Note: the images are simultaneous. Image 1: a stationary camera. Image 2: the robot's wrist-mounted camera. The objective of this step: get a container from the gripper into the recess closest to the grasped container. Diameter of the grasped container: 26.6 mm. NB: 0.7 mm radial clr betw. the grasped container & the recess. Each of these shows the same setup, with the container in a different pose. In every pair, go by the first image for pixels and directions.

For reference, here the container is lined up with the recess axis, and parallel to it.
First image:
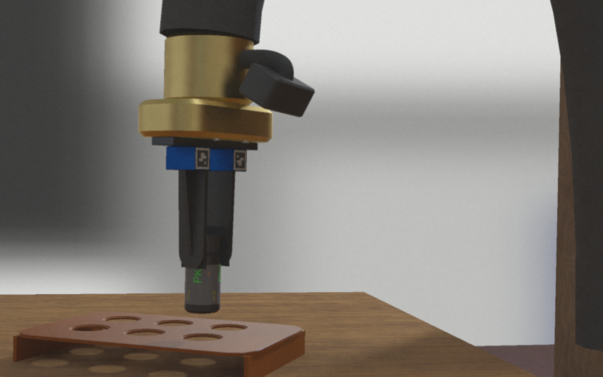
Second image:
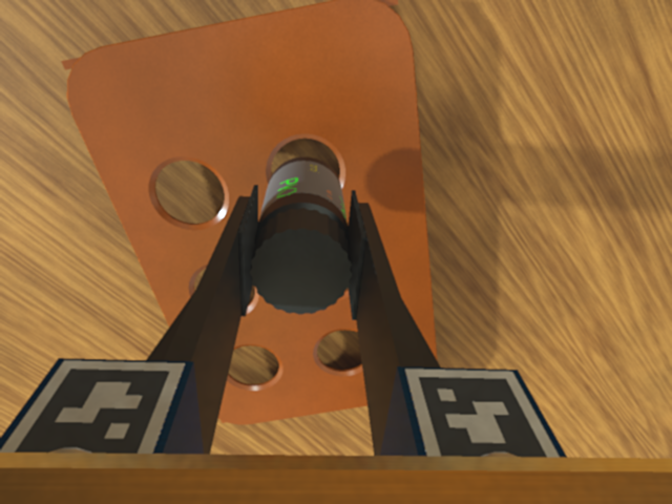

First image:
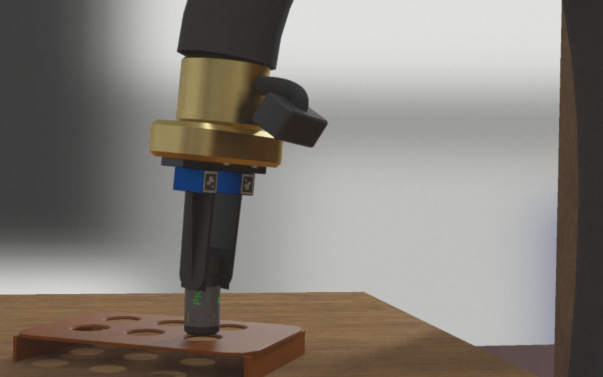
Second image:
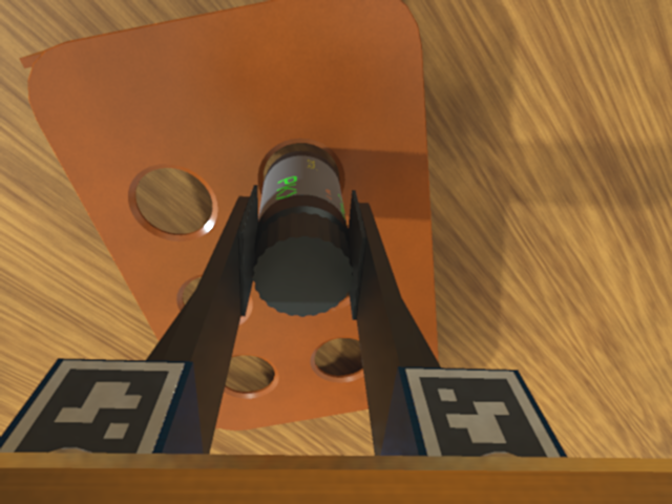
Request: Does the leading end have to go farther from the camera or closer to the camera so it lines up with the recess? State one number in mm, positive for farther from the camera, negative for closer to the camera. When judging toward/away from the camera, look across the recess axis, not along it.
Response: 0
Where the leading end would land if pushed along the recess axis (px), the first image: (201, 337)
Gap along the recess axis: 3 mm
